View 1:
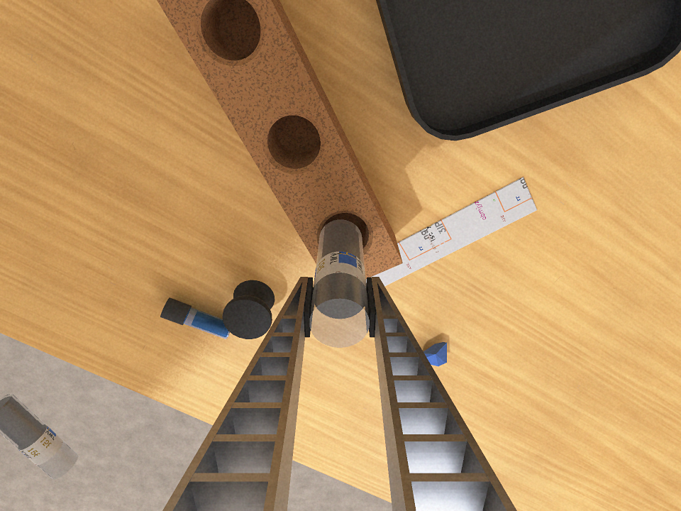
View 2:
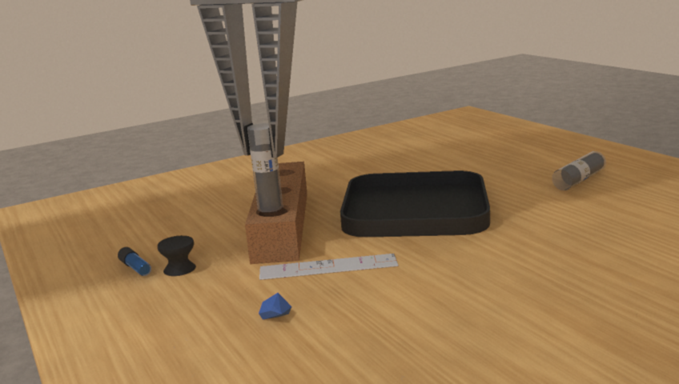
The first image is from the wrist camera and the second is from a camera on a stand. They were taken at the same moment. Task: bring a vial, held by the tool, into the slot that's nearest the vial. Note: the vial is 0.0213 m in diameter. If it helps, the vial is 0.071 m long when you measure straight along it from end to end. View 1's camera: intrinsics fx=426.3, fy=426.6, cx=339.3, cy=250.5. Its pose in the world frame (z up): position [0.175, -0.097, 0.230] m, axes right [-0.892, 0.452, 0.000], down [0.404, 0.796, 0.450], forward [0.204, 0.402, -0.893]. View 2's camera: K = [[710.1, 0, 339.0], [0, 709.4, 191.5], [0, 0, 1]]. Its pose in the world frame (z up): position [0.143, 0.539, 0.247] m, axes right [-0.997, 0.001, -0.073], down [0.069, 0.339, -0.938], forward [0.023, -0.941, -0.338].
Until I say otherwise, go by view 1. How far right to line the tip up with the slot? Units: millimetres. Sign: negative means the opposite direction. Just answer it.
2
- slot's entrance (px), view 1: (344, 236)
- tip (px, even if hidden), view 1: (340, 238)
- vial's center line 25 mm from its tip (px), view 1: (340, 262)
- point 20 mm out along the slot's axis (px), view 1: (345, 255)
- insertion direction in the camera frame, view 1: [0.00, -0.45, 0.89]
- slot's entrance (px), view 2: (273, 210)
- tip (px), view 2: (270, 208)
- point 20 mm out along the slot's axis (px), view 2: (270, 188)
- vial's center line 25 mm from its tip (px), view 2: (267, 180)
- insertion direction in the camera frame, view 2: [0.07, 0.94, 0.34]
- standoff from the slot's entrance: 2 mm
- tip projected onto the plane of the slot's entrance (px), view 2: (270, 210)
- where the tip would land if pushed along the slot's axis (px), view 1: (340, 237)
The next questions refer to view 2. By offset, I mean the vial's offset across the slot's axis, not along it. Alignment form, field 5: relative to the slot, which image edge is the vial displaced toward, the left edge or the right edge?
Left edge
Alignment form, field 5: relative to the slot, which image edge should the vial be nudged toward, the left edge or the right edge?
Right edge
